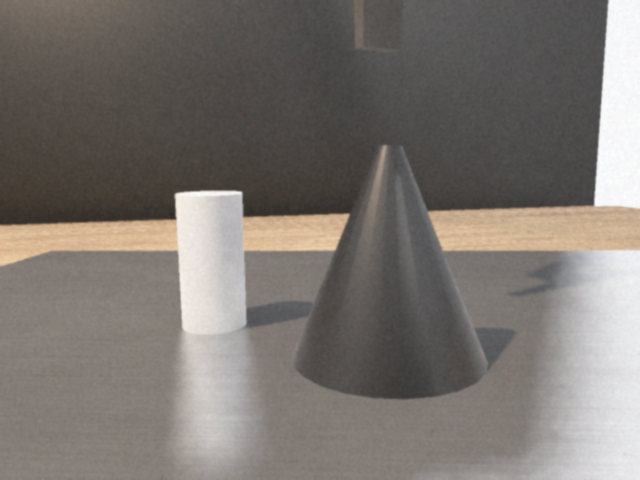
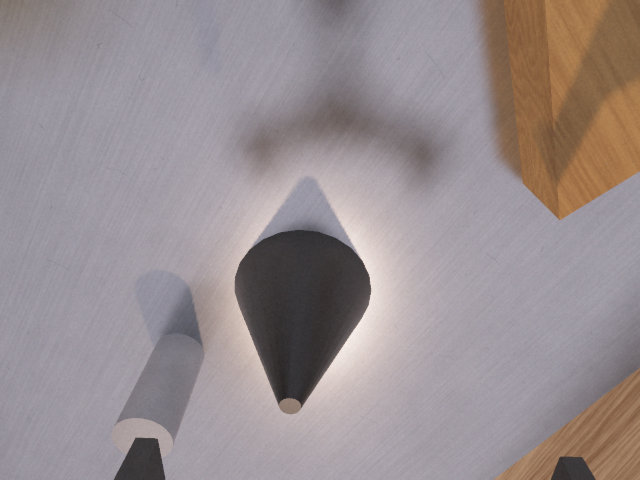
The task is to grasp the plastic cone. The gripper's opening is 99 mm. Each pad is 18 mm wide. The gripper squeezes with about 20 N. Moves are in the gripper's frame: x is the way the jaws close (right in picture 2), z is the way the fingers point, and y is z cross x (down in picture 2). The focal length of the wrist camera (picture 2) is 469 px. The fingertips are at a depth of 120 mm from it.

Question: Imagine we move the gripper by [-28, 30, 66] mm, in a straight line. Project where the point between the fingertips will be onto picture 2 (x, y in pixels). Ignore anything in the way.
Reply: [276, 372]

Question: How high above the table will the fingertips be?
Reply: 41 mm

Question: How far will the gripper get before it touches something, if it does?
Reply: All the way
